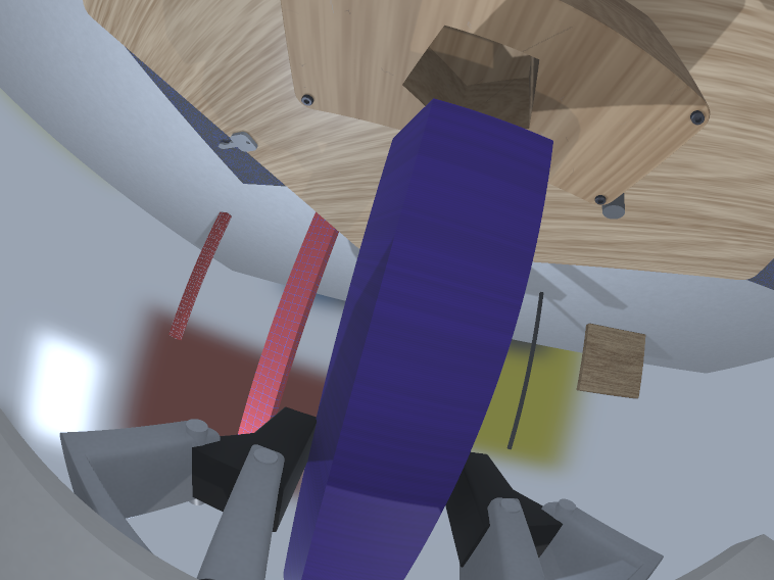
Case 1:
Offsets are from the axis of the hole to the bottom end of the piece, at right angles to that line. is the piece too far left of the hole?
no
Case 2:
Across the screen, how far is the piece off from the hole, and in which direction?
3.1 mm to the right
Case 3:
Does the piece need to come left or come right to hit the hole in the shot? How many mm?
Left, 3.1 mm
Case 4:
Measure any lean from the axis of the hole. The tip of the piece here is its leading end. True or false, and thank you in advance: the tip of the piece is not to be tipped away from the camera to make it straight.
False
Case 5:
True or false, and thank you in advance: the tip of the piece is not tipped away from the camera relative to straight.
True
